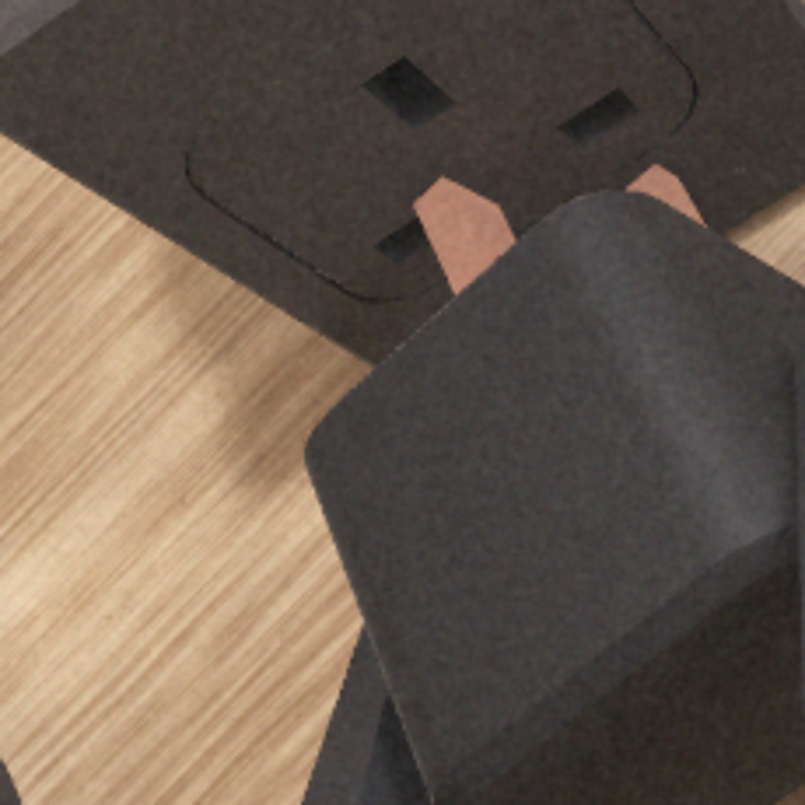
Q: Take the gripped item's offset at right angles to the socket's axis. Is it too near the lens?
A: No
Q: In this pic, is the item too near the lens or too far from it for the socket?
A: Too far
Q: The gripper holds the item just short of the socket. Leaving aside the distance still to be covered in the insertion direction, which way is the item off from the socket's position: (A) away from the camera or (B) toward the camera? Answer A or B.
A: A
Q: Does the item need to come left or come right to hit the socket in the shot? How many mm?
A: Left, 1.2 mm
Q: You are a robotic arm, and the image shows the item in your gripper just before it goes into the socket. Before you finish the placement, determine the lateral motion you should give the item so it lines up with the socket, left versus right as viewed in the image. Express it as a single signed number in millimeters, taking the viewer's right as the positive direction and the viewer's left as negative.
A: -1.2 mm
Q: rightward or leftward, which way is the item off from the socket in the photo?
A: rightward
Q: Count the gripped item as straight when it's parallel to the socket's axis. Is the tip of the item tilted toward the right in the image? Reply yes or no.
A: no
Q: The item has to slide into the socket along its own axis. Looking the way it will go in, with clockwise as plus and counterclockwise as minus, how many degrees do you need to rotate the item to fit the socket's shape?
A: +9.3°
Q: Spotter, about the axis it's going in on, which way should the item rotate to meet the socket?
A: Clockwise
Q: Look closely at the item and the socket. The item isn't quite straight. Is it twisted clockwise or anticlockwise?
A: anticlockwise
